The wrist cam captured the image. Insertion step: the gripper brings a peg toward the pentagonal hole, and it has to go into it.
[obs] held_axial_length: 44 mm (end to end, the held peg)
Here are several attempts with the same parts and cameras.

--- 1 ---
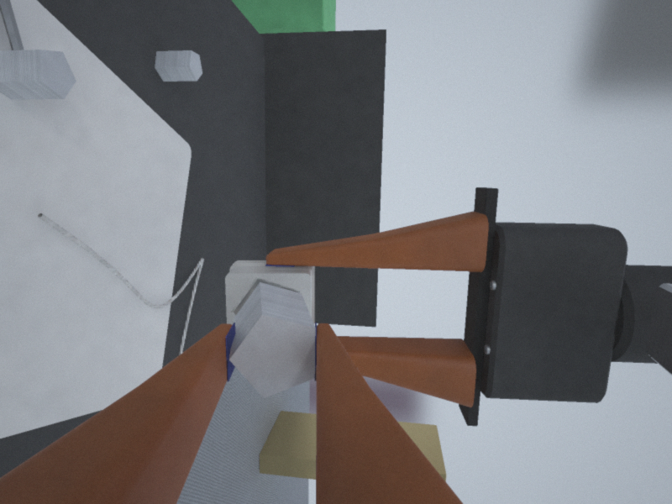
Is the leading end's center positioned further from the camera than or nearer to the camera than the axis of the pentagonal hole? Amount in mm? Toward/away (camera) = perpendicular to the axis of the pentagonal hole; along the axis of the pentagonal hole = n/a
4.1 mm nearer
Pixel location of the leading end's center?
(272, 315)
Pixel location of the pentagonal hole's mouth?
(269, 312)

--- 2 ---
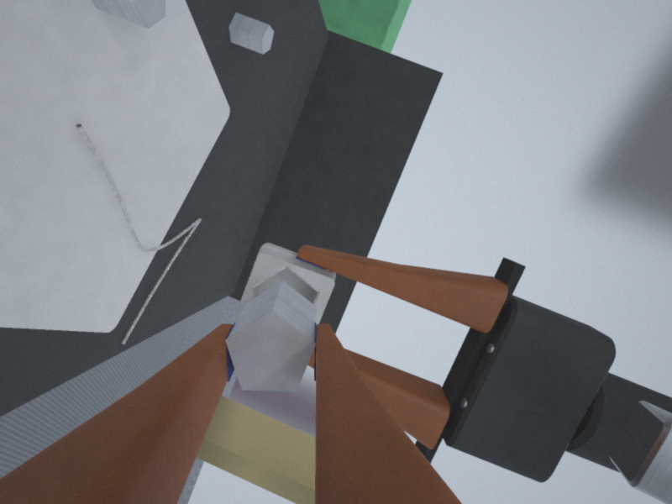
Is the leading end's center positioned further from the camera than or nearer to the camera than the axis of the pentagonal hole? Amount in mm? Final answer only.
0.1 mm further
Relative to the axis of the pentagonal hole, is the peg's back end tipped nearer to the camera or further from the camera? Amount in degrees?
0.1° further
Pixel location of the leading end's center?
(281, 315)
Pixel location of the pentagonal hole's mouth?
(284, 301)

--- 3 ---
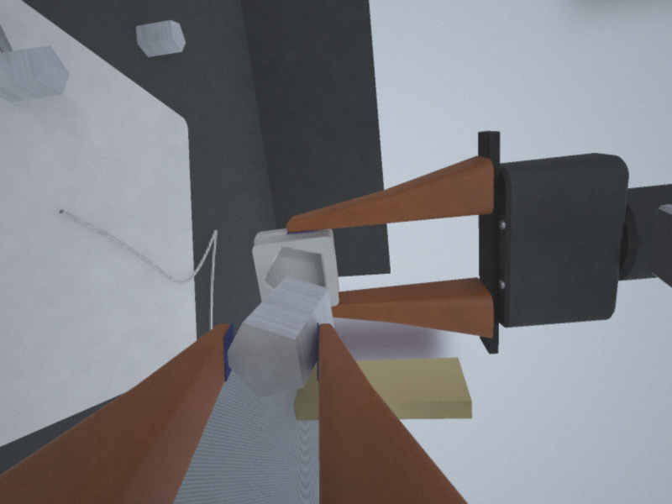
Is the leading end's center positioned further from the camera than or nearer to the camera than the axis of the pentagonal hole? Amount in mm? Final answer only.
2.6 mm further
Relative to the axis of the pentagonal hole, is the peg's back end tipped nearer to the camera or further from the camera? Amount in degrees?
4.9° further
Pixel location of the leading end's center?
(302, 308)
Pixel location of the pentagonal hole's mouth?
(296, 276)

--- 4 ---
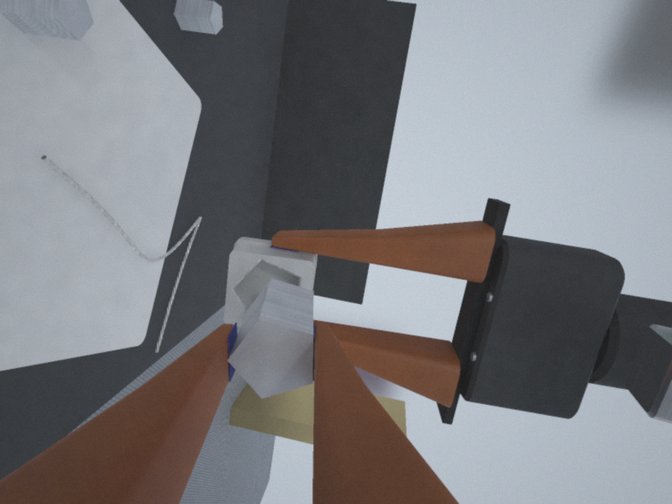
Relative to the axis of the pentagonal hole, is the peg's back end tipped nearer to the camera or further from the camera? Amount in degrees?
0.3° further
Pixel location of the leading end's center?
(283, 311)
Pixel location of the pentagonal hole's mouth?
(268, 293)

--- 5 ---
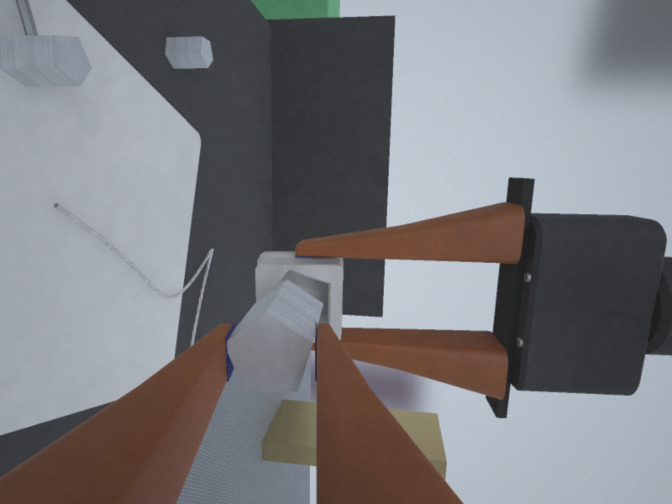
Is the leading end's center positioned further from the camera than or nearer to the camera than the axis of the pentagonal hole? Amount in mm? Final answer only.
1.8 mm further
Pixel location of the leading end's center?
(289, 314)
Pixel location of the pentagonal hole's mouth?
(299, 304)
